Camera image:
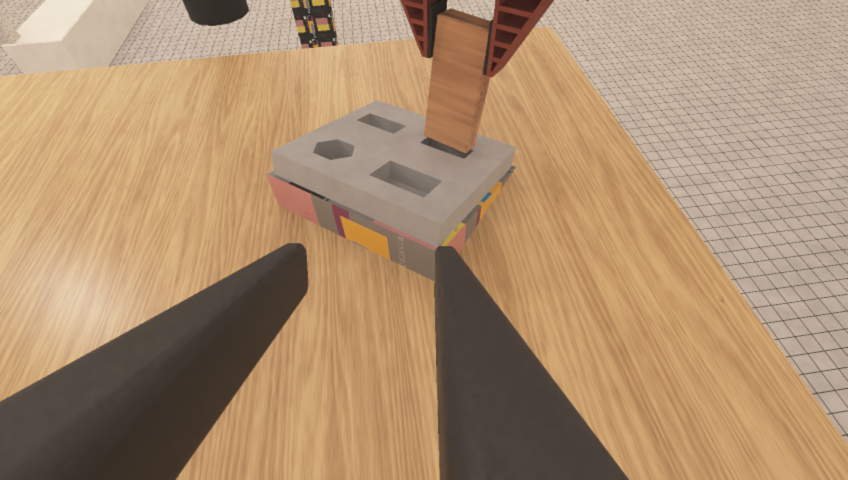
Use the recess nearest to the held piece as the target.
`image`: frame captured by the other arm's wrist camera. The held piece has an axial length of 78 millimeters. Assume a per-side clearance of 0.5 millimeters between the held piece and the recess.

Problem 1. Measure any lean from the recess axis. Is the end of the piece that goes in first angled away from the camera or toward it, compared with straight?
away
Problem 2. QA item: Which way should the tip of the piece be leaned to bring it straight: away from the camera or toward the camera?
The tip should be leaned 7.0° toward the camera.
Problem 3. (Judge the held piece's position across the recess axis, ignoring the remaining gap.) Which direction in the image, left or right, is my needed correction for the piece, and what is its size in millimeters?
Left, 1 mm
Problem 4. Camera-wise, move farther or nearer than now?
Nearer
